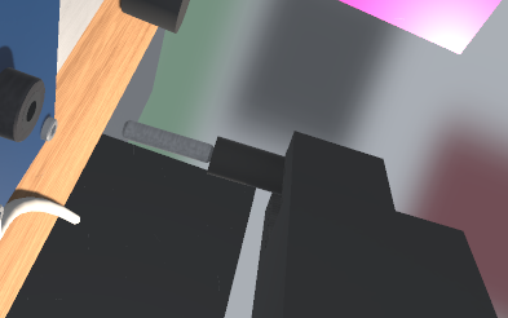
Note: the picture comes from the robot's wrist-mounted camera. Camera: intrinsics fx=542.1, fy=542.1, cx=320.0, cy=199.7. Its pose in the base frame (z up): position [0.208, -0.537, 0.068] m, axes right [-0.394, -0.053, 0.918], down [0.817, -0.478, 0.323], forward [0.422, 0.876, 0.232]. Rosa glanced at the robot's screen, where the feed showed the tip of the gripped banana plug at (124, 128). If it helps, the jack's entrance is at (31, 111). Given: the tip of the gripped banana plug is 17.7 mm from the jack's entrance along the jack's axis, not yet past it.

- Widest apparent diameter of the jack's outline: 22 px
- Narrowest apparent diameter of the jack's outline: 7 px
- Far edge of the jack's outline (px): (34, 112)
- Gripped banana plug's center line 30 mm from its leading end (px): (268, 171)
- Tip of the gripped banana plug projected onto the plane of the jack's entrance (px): (32, 96)
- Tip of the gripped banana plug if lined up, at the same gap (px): (121, 142)
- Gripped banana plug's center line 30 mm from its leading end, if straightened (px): (265, 178)
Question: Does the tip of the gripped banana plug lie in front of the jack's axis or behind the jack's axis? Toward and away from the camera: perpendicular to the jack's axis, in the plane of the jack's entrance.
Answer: In front
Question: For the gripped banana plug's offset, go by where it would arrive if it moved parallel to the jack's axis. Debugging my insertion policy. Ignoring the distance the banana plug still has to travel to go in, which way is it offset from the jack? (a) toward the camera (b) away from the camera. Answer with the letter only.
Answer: a
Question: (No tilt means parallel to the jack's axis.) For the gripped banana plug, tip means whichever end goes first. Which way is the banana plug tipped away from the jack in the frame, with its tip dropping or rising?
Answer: dropping
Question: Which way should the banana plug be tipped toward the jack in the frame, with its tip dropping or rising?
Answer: rising
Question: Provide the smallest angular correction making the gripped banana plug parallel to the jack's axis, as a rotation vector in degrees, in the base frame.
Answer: [-1, 4, 0]
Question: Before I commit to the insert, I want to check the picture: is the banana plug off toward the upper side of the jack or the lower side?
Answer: It's off toward the upper side in the picture.
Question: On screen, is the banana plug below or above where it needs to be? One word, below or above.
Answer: above
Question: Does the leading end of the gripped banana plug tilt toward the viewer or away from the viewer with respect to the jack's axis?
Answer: Away
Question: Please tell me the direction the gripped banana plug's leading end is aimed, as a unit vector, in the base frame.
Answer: [0.06, 0.01, -1.00]
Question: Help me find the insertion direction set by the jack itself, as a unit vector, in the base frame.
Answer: [0.00, 0.00, -1.00]
